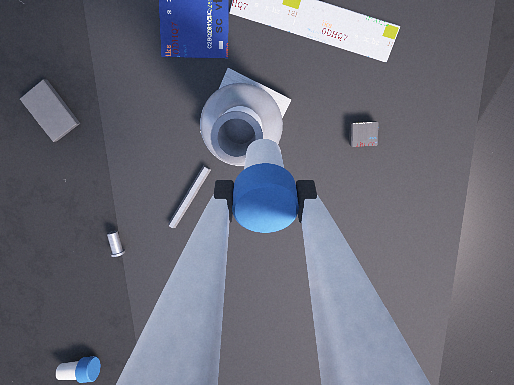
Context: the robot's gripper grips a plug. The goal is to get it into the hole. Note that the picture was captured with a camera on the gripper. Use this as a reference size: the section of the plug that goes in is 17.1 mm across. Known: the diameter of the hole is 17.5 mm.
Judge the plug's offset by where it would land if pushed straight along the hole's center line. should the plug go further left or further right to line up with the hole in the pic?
further left
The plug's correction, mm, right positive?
-12.2 mm
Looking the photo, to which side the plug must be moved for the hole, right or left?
Left
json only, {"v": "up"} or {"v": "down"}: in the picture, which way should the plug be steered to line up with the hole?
{"v": "up"}
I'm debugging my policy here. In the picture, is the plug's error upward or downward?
Downward
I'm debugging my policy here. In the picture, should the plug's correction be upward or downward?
Upward
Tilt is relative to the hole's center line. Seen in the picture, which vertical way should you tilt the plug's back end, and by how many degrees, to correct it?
Up, 22°
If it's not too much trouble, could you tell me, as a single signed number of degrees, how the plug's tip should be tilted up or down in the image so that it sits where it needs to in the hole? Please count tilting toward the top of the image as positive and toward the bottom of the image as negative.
-22°
